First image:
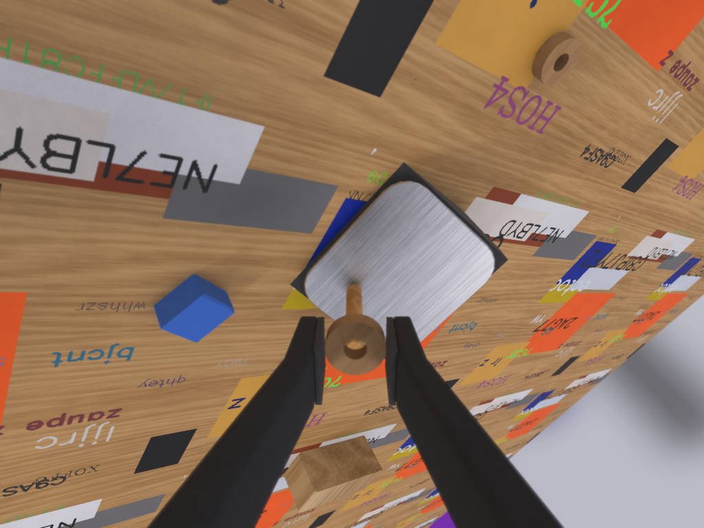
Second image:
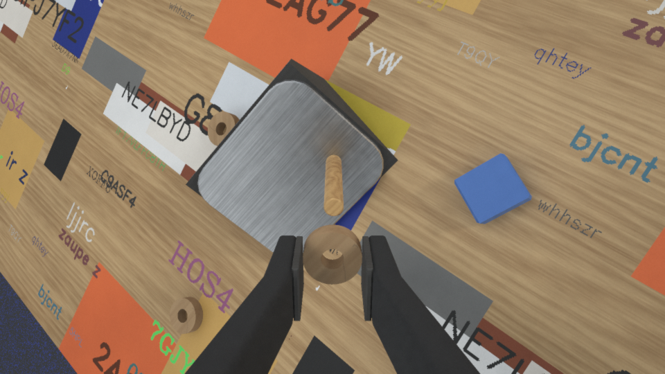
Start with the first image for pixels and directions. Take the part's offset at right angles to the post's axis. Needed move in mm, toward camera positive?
-10 mm
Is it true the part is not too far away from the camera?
Yes
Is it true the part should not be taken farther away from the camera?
No
